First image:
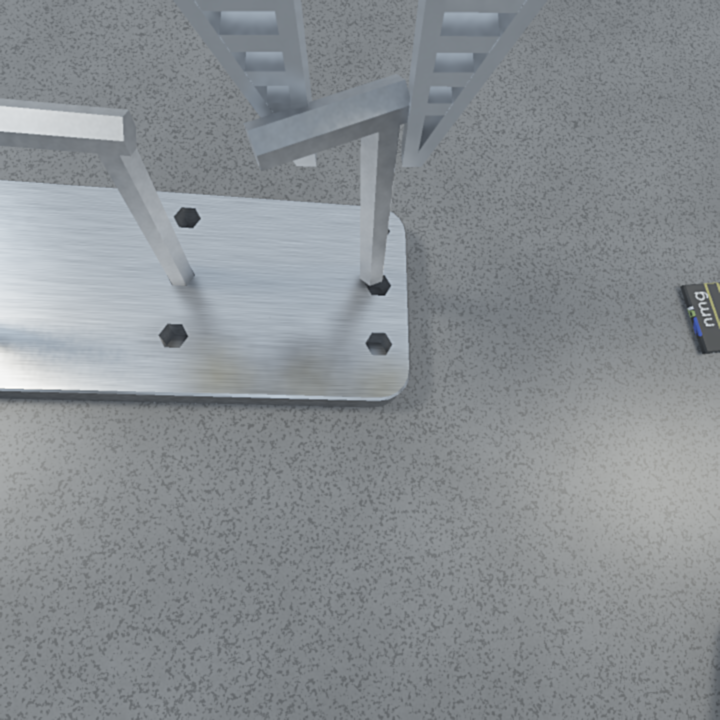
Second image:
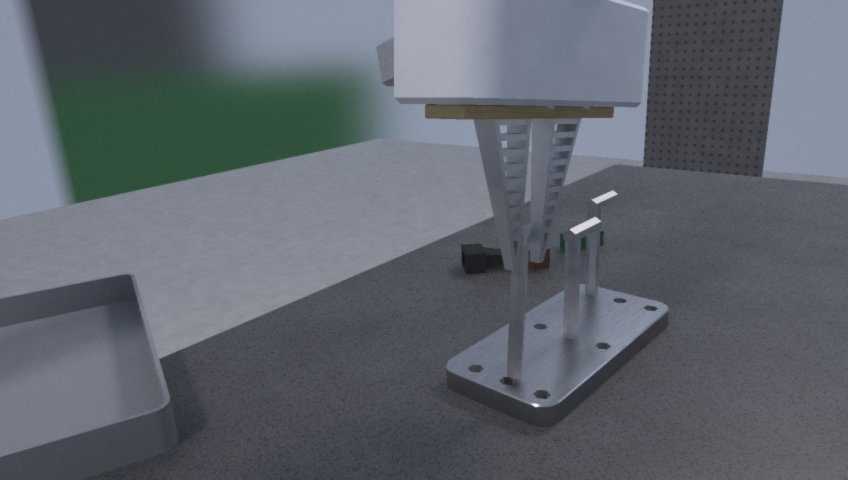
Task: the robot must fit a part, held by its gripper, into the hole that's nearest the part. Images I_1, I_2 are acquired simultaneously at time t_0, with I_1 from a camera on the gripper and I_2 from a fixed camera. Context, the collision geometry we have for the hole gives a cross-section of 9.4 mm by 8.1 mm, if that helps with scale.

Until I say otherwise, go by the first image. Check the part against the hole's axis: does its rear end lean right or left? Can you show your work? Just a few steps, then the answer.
Lower end at [371, 274]
50 mm back along its center line: [377, 186]
If it were straight, that would be at [400, 183]
The difference has a component of 21.0 px left
At about 4.05 px/mm, that's 21.0 / 4.05 = 5.2 mm
Its rear end leans asin(5.2 / 50) = 6° that way, so its lower end points right
So: Left

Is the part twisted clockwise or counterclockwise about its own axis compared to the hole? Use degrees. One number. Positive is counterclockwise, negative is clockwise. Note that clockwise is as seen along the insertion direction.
+22

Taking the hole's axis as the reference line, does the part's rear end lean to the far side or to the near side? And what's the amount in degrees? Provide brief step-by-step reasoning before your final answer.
Lower end at [371, 274]
50 mm back along its center line: [377, 186]
If it were straight, that would be at [400, 183]
The difference has a component of 9.3 px to the near side
At about 3.4 px/mm, that's 9.3 / 3.4 = 2.7 mm
Its rear end leans asin(2.7 / 50) = 3° that way, so its lower end points to the far side
So: Near side, 3°

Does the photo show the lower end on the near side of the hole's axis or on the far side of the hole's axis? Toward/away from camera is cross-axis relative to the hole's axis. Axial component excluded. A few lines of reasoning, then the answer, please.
The first image: lower end at [371, 274], hole at [378, 285]
The second image: lower end at [514, 376], hole at [507, 380]
Let g be the gap along the axis, d the offset away from the first image's camera, and s the offset to the right in the first image
s ≈ -3.3 mm
In the first image it looks 2.6 mm out along the axis: 0.45 g + 0.89 d + 0.02 s = 2.6
In the second image it looks 2.4 mm out along the axis: 0.86 g - 0.41 d - 0.31 s = 2.4
Solving: g = 2.4 mm, d = 1.8 mm
So: Far side
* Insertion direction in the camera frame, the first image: [-0.12, 0.28, 0.95]
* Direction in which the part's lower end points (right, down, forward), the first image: [0.00, 0.27, 0.96]
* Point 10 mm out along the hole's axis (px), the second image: [507, 364]
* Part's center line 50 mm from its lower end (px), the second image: [518, 287]
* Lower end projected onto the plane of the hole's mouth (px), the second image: [514, 380]
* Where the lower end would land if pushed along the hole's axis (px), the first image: [370, 277]

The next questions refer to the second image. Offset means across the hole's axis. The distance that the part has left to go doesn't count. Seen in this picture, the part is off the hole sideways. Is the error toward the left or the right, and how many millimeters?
Toward the right, 3.7 mm

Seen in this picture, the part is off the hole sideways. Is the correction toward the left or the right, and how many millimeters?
Toward the left, 3.7 mm

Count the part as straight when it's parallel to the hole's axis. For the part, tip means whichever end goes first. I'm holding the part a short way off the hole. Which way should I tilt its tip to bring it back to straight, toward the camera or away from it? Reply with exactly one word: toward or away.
away
